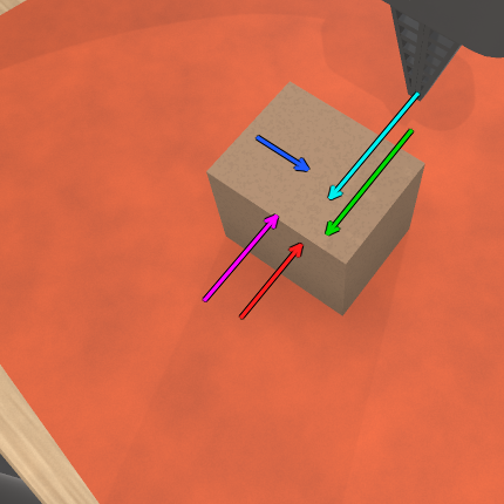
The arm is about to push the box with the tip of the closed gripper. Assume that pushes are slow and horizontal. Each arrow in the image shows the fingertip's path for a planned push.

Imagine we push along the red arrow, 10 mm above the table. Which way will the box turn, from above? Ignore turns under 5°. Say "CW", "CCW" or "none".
none
